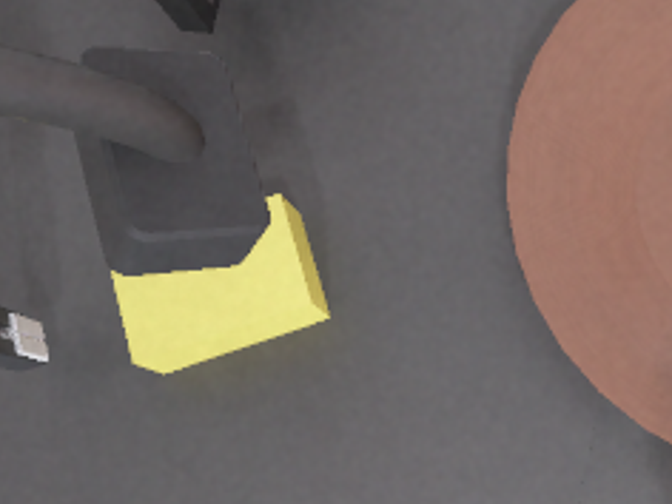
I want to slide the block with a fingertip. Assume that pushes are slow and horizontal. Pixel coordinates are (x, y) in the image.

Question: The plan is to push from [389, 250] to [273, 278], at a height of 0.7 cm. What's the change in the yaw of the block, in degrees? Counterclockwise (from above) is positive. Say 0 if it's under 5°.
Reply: 0

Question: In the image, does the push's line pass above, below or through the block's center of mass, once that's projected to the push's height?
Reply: Through it

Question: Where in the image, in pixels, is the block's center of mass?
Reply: [221, 284]

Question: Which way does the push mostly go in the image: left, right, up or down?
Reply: left
